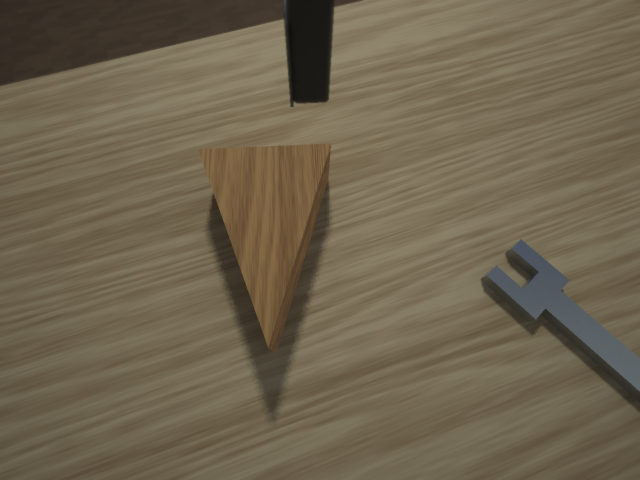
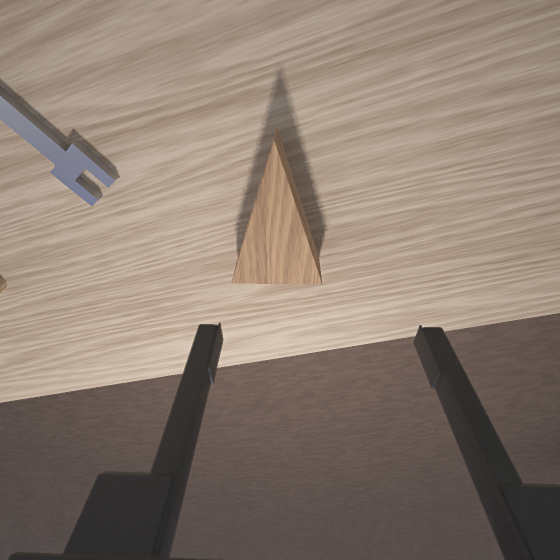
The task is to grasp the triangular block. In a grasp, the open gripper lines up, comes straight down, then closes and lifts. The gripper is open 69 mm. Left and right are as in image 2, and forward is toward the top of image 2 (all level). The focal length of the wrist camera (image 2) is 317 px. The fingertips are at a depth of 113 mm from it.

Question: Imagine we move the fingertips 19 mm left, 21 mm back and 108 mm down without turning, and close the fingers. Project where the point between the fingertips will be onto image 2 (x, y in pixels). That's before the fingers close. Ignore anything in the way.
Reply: [276, 235]

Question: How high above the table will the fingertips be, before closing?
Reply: 22 mm

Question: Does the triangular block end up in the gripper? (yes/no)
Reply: yes
